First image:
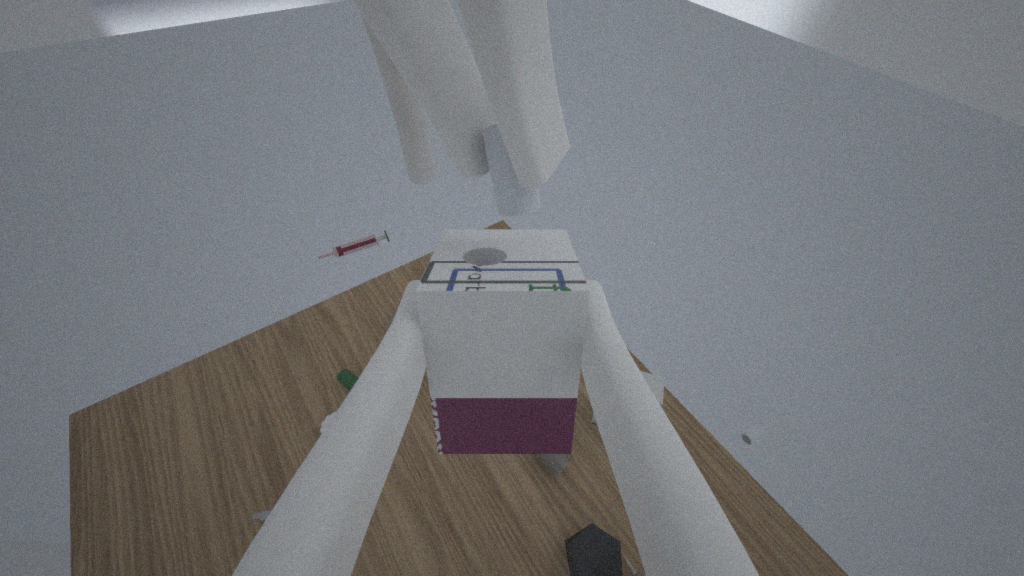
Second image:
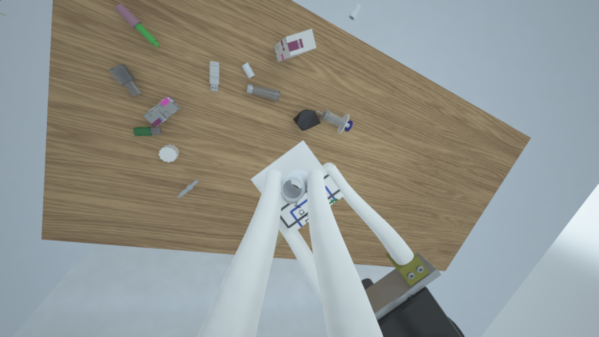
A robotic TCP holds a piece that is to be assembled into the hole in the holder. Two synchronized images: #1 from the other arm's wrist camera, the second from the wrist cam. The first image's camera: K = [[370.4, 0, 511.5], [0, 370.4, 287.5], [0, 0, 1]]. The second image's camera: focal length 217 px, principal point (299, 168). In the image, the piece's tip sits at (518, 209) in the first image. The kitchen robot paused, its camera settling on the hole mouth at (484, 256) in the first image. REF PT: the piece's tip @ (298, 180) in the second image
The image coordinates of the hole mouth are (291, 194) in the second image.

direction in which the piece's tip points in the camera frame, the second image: [0.13, -0.13, 0.98]
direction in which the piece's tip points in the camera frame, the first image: [0.16, 0.88, 0.46]

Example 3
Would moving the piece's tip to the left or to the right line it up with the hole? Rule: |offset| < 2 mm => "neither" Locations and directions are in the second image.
left

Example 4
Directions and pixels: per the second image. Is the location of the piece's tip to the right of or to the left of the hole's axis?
right
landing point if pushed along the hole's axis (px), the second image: (298, 178)
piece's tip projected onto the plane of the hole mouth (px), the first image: (518, 249)
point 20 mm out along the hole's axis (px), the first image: (482, 185)

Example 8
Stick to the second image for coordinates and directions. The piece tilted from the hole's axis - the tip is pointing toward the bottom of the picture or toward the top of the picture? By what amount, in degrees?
5° up

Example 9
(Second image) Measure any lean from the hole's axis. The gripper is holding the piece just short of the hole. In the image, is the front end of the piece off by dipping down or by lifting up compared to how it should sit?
up
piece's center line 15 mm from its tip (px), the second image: (294, 185)
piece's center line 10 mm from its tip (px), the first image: (513, 173)

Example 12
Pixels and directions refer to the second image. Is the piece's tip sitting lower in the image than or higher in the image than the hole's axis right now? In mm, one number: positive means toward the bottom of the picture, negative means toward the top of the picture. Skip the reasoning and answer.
-10.1

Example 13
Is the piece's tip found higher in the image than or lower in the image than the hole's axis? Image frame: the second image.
higher
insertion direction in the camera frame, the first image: [0.00, 0.88, 0.47]
